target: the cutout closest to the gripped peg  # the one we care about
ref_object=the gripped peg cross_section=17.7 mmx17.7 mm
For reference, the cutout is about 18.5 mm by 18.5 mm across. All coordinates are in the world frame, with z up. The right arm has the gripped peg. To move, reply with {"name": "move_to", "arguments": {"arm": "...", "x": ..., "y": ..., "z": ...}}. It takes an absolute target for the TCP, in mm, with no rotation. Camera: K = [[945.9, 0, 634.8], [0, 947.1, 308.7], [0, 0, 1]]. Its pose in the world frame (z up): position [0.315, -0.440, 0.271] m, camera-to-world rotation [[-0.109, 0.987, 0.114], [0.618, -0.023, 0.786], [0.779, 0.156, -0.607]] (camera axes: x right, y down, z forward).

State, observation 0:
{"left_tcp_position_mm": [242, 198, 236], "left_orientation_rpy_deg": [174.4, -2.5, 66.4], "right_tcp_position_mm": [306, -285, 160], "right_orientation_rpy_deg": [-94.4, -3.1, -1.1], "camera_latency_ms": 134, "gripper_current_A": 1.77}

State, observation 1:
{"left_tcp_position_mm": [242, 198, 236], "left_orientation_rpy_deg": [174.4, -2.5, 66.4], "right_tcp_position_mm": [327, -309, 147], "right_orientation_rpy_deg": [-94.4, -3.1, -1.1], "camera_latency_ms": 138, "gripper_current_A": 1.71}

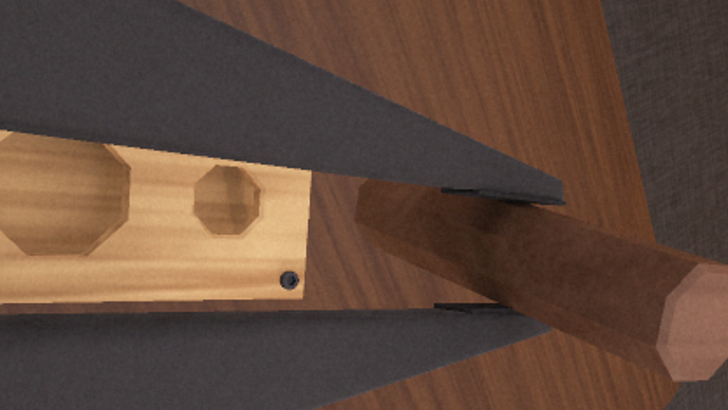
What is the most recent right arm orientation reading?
[-94.4, -3.1, -1.1]

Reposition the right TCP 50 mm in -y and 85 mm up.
{"name": "move_to", "arguments": {"arm": "right", "x": 327, "y": -359, "z": 232}}

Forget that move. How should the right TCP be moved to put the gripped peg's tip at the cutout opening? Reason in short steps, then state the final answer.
Now at [327, -309, 147]
Move by [5, 4, -75]
x: 327 + 5 = 332
y: -309 + 4 = -305
z: 147 - 75 = 72
Answer: {"name": "move_to", "arguments": {"arm": "right", "x": 332, "y": -305, "z": 72}}
